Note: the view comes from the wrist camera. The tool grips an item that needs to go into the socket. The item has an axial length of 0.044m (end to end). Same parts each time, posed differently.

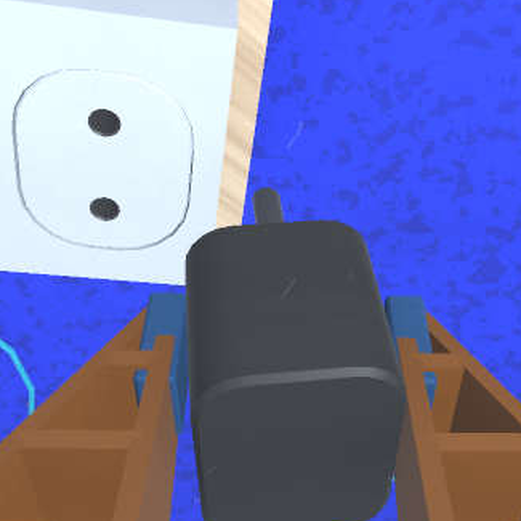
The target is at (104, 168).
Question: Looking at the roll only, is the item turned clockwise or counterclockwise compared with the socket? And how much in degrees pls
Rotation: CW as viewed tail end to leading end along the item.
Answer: 8 deg counterclockwise
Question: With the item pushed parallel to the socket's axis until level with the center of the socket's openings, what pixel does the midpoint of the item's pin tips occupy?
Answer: (264, 173)

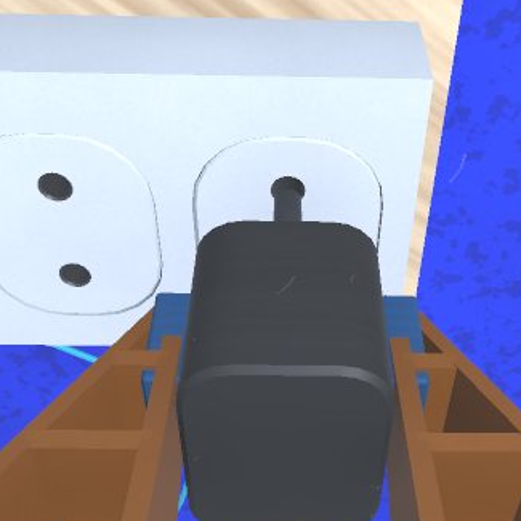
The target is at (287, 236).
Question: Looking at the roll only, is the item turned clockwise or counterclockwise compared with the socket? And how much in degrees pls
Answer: 0 deg
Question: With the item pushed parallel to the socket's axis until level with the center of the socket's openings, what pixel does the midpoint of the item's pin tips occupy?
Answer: (287, 236)

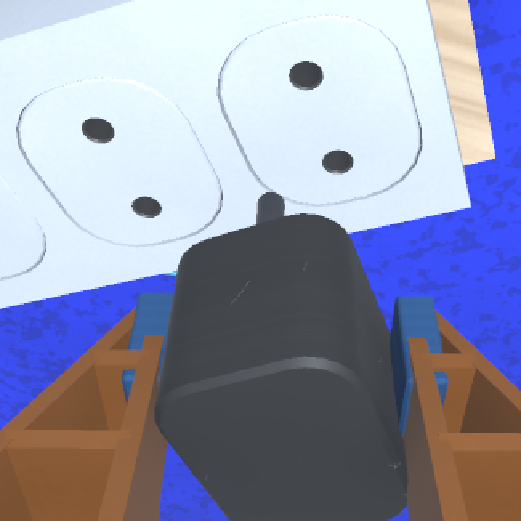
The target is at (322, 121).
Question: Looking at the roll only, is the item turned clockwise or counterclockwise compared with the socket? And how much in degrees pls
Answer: 2 deg counterclockwise
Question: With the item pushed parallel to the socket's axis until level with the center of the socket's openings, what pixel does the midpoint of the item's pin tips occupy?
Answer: (293, 176)

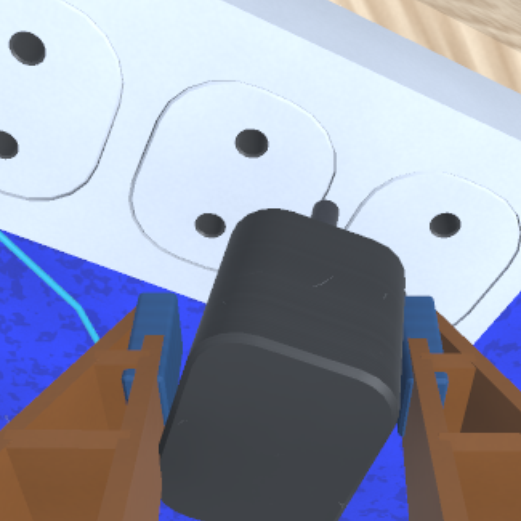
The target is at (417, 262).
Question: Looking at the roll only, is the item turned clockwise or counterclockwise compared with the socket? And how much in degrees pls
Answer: 8 deg counterclockwise
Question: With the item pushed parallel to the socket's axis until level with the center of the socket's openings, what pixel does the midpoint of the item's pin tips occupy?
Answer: (309, 219)

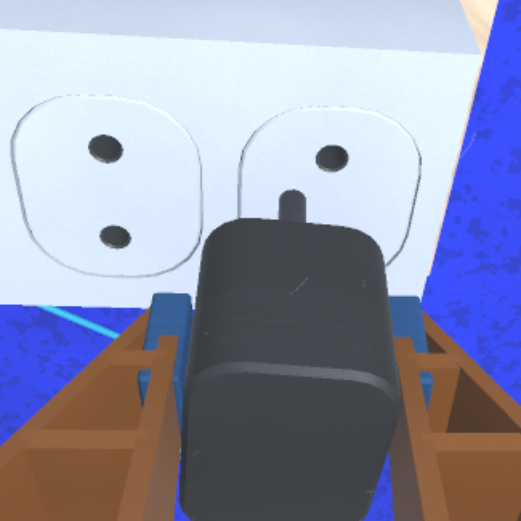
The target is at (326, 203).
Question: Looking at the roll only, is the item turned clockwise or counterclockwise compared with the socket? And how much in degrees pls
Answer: 3 deg clockwise
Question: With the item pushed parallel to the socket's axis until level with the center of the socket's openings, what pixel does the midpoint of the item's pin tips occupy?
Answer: (284, 207)

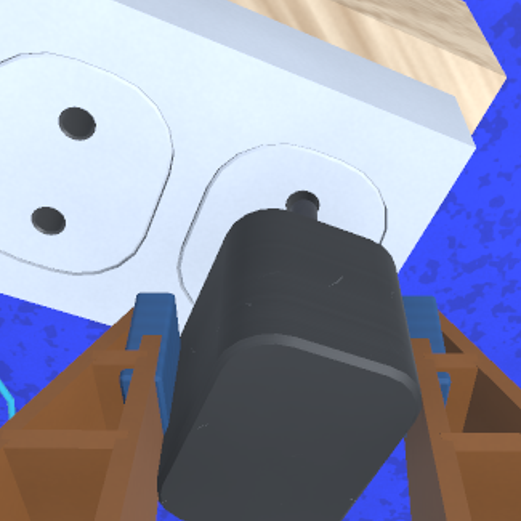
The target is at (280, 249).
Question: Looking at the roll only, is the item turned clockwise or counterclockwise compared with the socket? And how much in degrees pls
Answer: 0 deg
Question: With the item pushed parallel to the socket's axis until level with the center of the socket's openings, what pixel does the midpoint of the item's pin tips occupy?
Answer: (280, 248)

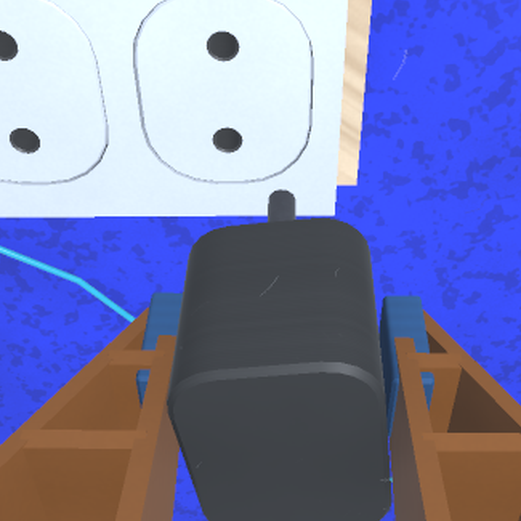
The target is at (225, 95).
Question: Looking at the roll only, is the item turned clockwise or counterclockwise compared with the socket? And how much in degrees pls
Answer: 7 deg counterclockwise
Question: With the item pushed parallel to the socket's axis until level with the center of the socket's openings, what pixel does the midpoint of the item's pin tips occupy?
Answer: (285, 155)
